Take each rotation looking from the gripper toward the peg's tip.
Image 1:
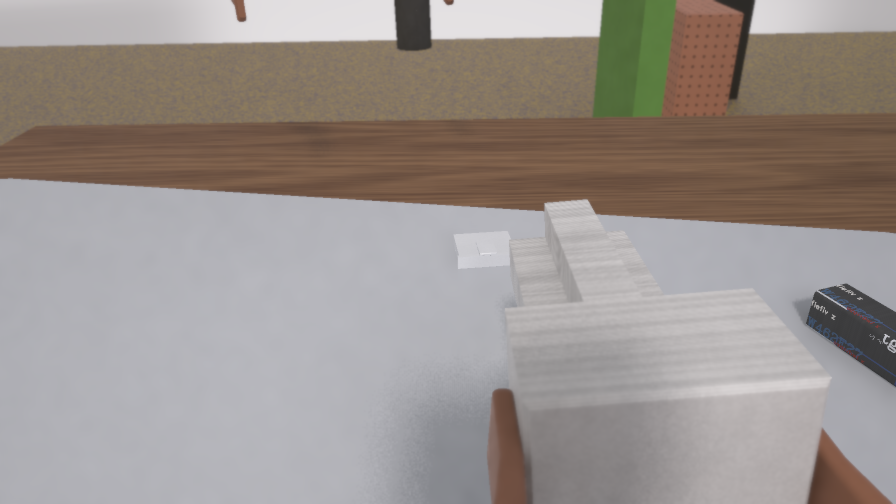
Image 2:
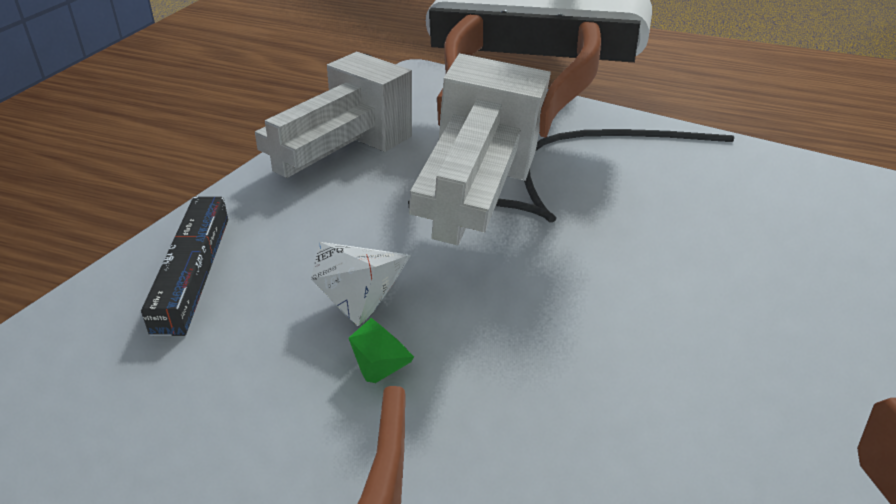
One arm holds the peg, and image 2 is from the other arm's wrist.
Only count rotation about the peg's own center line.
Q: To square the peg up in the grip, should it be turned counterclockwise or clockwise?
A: clockwise
